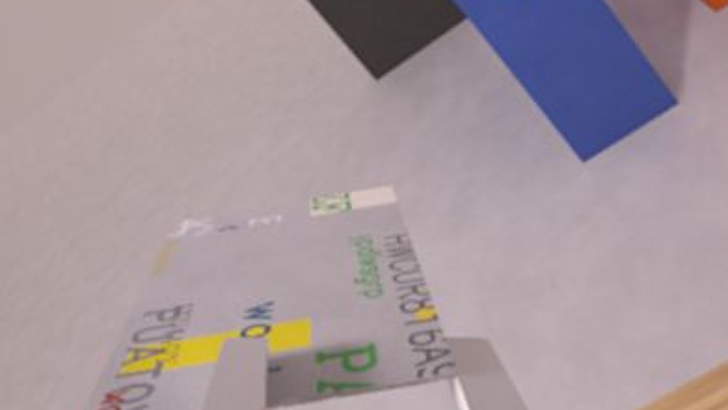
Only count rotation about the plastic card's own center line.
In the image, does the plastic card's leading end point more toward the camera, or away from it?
away

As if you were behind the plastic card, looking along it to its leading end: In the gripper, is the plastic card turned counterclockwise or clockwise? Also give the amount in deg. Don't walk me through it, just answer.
counterclockwise, 10 deg

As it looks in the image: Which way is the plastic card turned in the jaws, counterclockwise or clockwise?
counterclockwise
